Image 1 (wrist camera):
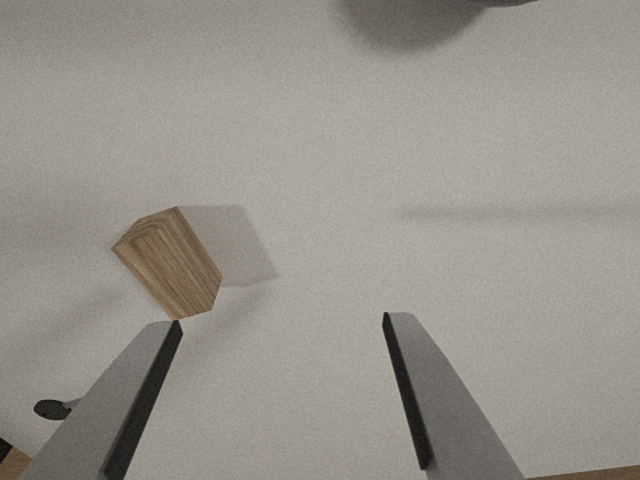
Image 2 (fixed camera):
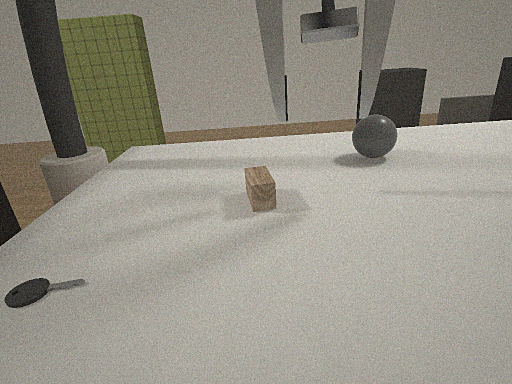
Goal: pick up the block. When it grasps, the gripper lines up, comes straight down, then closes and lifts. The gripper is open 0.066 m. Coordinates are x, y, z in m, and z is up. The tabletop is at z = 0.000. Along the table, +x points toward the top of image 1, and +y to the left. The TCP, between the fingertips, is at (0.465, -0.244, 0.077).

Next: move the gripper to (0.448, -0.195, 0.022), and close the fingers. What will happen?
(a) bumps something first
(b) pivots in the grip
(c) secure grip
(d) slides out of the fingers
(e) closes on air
c

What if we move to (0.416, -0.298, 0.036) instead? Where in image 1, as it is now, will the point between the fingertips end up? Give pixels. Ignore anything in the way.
(395, 325)

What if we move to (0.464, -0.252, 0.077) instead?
(307, 325)

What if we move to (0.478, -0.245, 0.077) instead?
(282, 293)

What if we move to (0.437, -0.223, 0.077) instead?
(231, 376)

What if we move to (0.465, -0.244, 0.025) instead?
(289, 238)

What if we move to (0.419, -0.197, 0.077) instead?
(172, 406)

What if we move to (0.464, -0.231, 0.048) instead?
(255, 271)
